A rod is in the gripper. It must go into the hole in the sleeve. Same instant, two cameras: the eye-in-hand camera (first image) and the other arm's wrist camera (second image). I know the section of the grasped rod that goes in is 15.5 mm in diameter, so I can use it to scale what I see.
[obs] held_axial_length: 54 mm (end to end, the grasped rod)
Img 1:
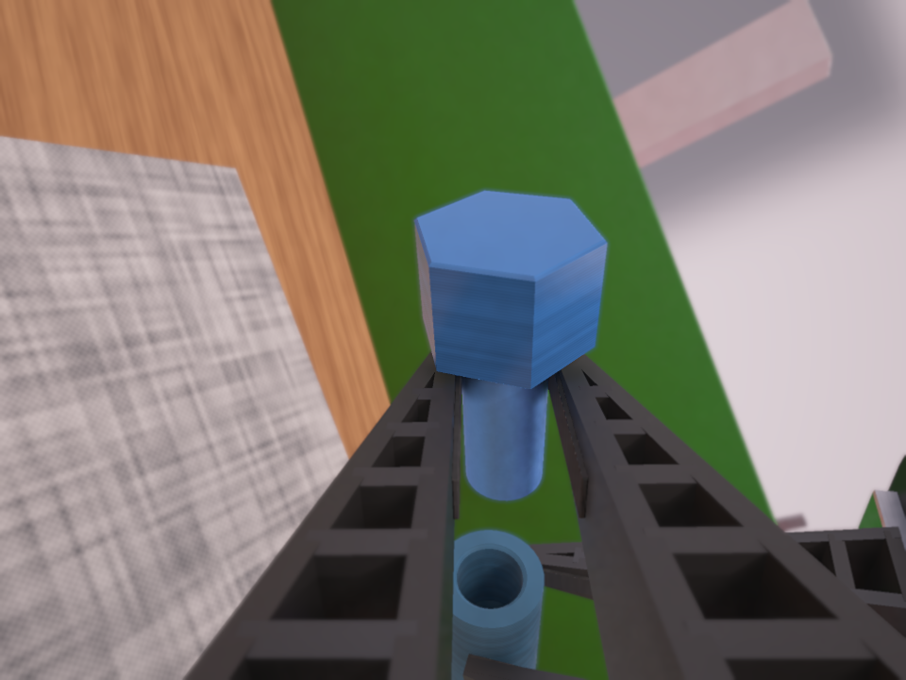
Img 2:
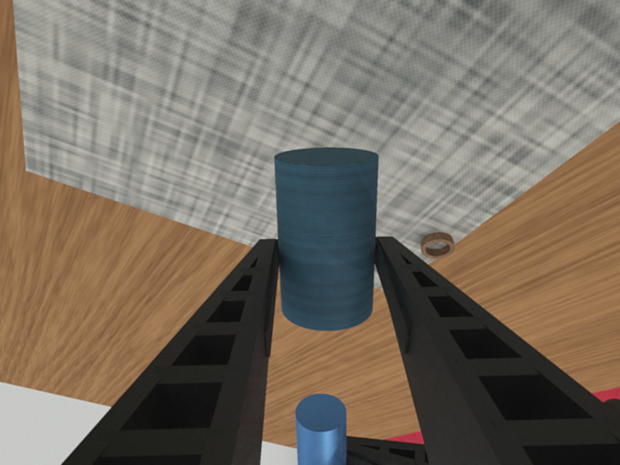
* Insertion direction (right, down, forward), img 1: [0.03, 0.80, 0.60]
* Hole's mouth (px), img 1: (489, 575)
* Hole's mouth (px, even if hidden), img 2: (326, 305)
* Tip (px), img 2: (320, 411)
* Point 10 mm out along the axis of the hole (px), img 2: (326, 335)
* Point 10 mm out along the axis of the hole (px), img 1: (489, 550)
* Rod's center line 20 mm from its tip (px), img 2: (321, 460)
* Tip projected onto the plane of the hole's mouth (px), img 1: (501, 570)
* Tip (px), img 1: (503, 469)
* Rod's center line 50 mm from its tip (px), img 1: (506, 251)
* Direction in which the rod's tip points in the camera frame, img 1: [0.04, 0.80, 0.60]
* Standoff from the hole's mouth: 35.3 mm
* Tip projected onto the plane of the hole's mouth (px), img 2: (319, 309)
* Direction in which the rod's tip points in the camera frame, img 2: [-0.03, -0.94, -0.35]
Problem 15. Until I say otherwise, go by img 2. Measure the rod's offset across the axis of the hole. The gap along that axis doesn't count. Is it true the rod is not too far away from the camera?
Yes
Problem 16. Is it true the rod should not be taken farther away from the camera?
No
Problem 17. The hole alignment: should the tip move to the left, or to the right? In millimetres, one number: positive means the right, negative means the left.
2.0
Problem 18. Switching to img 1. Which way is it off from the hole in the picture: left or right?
Right
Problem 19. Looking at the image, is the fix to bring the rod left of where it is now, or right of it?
The fix is to bring it left.
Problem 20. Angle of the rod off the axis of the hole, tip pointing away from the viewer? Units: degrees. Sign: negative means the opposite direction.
0
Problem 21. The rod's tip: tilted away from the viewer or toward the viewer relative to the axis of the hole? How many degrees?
0°
